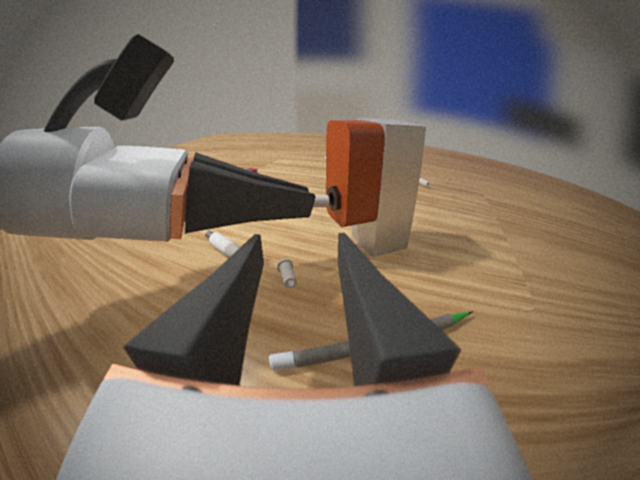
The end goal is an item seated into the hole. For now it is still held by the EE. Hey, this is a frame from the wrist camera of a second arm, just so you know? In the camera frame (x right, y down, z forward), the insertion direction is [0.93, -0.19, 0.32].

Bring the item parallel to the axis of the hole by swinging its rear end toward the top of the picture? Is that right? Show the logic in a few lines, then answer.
Leading end at (326, 201)
10 mm back along its center line: (313, 201)
If it were straight, that would be at (313, 203)
The difference has a component of 1.9 px toward the top of the picture
At about 1.42 px/mm, that's 1.9 / 1.42 = 1.3 mm
Its rear end leans asin(1.3 / 10) = 7° that way, so its leading end points toward the bottom of the picture
Final answer: no
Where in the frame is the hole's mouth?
(331, 198)
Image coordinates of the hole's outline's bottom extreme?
(332, 206)
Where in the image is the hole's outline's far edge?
(328, 199)
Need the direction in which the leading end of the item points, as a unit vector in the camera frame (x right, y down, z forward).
[0.91, -0.06, 0.40]
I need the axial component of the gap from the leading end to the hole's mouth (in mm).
4.2 mm
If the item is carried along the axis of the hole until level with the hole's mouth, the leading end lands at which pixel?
(331, 200)
